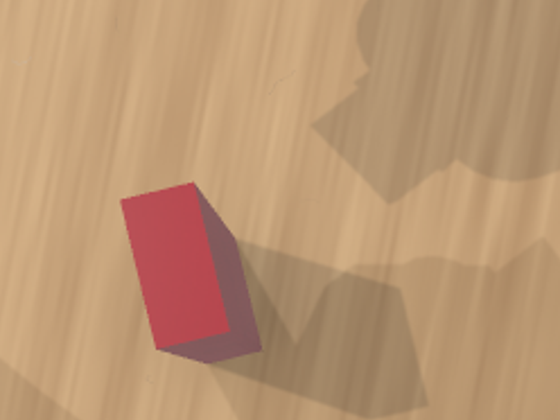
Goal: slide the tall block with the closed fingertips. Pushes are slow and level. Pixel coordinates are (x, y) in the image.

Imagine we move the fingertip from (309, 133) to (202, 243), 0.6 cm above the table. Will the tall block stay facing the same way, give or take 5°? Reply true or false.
false
